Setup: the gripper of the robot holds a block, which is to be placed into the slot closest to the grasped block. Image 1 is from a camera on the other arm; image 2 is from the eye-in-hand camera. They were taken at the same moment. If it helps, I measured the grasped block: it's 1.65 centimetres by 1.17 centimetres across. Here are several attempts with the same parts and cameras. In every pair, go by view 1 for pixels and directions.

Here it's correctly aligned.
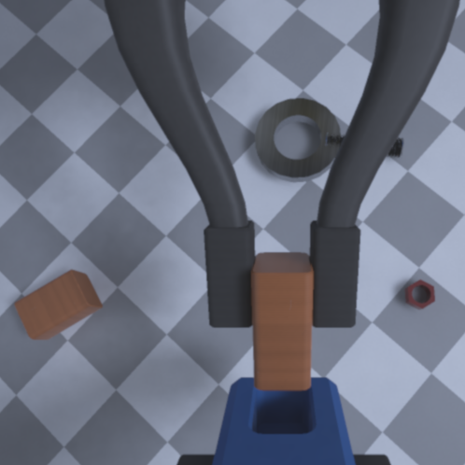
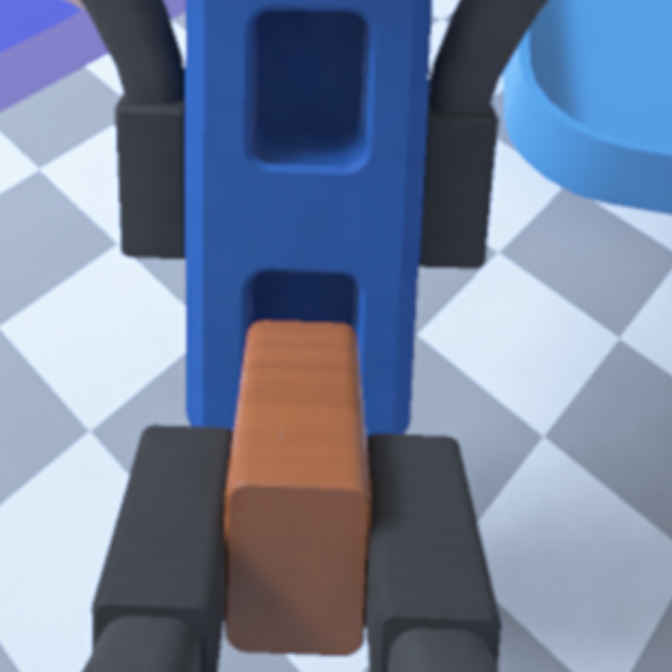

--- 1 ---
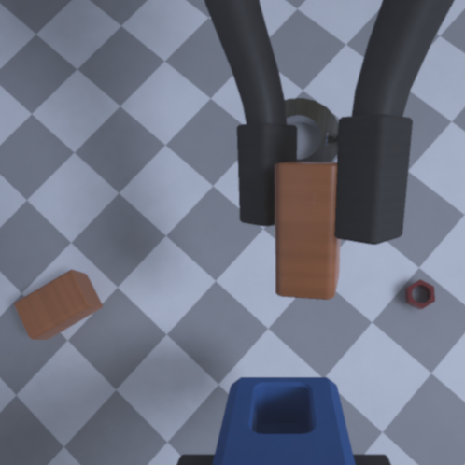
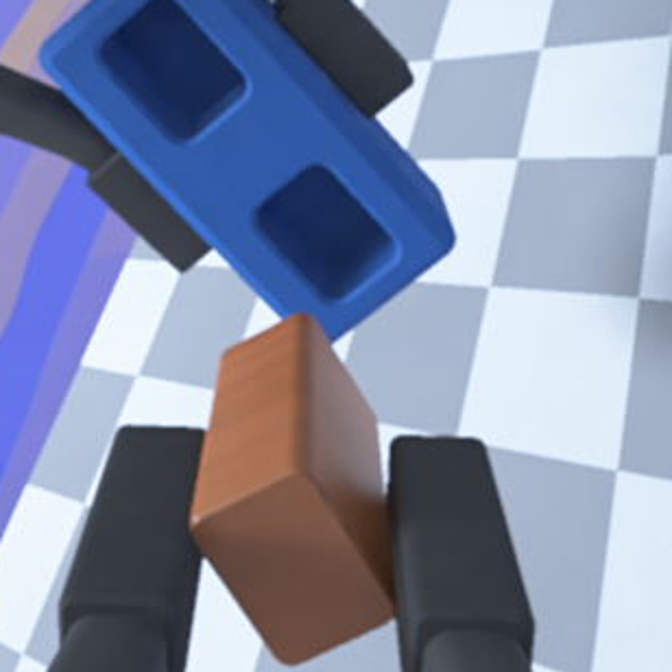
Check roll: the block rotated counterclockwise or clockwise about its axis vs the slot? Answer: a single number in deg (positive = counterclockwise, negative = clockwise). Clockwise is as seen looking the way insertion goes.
-11
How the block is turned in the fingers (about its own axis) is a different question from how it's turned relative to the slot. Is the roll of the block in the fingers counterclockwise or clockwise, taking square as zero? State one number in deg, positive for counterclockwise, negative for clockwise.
32
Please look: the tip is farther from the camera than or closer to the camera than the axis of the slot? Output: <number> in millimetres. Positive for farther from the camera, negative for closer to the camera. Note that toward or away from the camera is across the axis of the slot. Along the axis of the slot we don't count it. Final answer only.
1.8
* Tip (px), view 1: (309,285)
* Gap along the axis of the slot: 28.3 mm
